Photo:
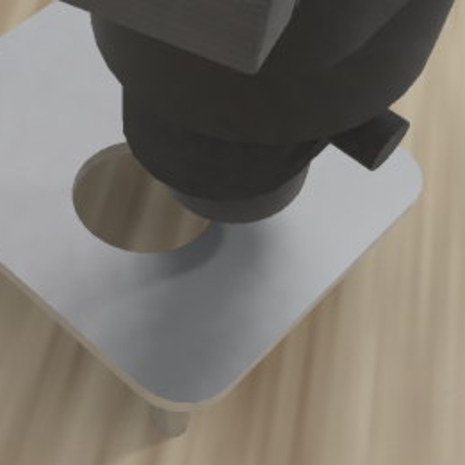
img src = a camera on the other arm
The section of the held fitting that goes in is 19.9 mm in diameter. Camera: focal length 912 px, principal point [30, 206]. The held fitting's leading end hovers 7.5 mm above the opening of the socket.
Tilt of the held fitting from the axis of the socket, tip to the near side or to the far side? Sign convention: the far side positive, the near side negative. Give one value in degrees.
9

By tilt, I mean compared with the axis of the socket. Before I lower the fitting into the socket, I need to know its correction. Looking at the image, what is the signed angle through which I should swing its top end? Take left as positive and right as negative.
-2°

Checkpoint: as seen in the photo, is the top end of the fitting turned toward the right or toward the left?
left
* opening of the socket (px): [143, 194]
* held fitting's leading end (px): [231, 162]
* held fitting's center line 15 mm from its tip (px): [242, 97]
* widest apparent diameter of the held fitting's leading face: 142 px
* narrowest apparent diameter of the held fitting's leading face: 117 px
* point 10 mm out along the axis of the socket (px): [148, 148]
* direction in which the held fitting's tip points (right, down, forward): [0.10, 0.49, 0.87]
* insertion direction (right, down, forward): [0.03, 0.61, 0.79]
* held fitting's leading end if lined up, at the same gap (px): [147, 160]
